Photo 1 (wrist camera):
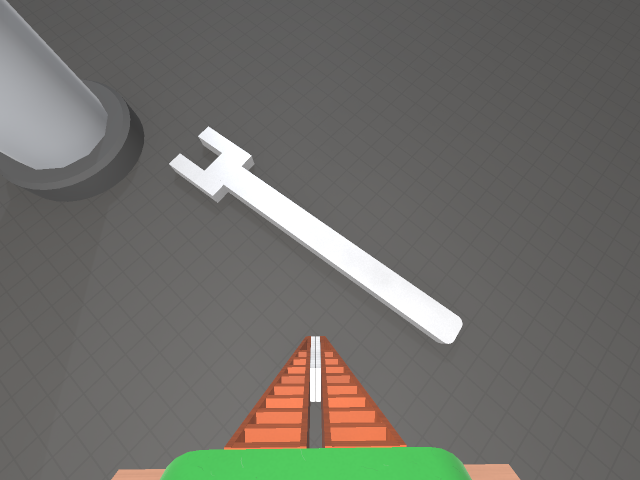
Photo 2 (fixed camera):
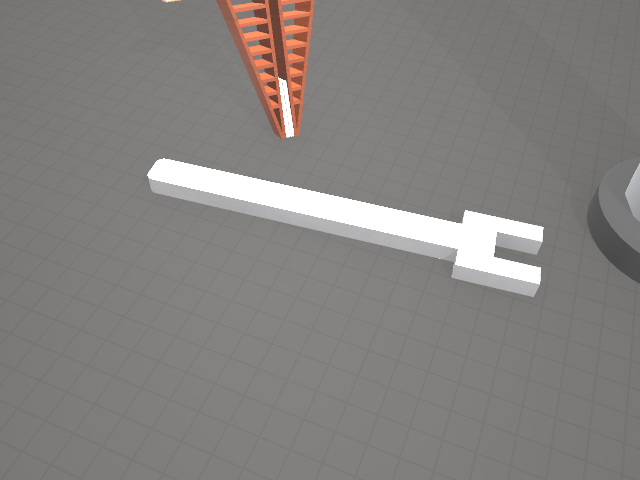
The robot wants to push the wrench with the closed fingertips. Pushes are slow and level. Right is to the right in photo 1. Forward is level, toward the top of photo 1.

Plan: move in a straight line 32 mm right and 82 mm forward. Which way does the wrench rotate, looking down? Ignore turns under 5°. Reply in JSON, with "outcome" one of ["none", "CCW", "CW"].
{"outcome": "CCW"}
